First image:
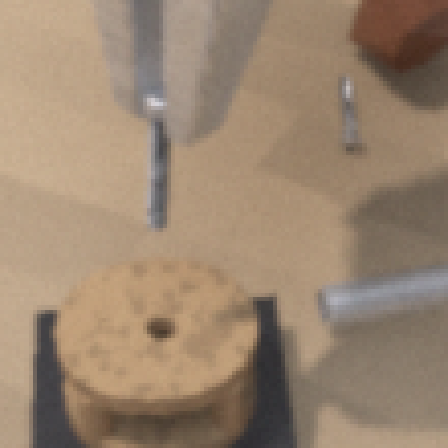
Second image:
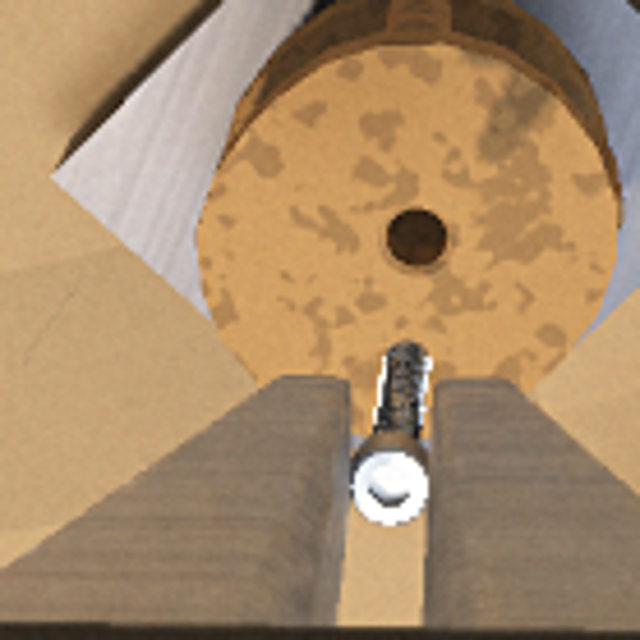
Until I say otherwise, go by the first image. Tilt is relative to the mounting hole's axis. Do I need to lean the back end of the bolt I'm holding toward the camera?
Yes.
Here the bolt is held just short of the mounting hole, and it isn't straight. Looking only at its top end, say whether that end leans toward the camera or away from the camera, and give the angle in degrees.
Away from the camera, 5°
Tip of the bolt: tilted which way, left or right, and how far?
4° to the left
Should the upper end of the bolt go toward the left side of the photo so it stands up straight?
Yes
